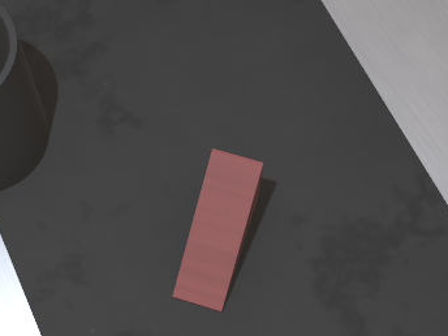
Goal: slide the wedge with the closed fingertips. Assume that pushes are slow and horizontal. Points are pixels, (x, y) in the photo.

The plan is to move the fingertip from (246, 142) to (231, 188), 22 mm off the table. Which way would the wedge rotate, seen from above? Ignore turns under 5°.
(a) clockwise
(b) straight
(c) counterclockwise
b
